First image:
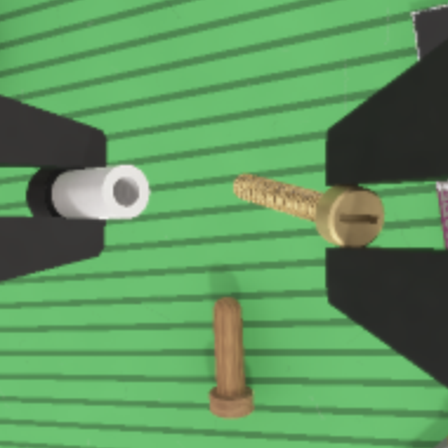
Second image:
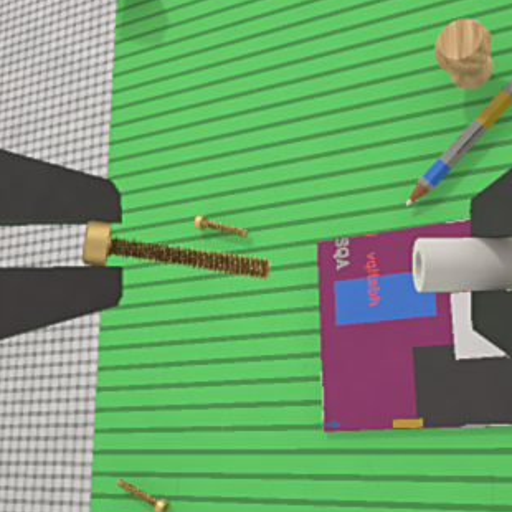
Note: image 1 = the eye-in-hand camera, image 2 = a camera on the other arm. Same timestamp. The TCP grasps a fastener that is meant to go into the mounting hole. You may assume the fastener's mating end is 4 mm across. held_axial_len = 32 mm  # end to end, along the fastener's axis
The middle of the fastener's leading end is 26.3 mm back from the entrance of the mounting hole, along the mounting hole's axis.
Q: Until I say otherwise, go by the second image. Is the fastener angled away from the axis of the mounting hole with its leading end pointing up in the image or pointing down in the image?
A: Down
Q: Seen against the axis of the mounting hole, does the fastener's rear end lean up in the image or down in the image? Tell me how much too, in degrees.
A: 9 degrees up
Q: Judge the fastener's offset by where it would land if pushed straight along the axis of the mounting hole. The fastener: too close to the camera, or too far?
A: Too far
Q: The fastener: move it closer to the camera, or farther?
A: Closer
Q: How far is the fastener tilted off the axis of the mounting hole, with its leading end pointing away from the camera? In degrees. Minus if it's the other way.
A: 11
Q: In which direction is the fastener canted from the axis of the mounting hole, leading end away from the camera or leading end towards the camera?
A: Away
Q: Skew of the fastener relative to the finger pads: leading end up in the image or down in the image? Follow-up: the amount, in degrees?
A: 9 degrees down
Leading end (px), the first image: (244, 186)
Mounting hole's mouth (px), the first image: (126, 191)
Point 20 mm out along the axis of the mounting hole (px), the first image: (190, 187)
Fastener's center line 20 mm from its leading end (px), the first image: (310, 204)
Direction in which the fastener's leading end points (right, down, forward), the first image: [-0.28, -0.20, 0.94]
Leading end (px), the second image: (268, 269)
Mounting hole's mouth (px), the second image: (418, 265)
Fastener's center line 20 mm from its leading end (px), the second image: (155, 252)
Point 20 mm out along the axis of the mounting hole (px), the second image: (304, 267)
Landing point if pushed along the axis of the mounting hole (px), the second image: (411, 267)
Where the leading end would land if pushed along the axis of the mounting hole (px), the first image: (153, 191)
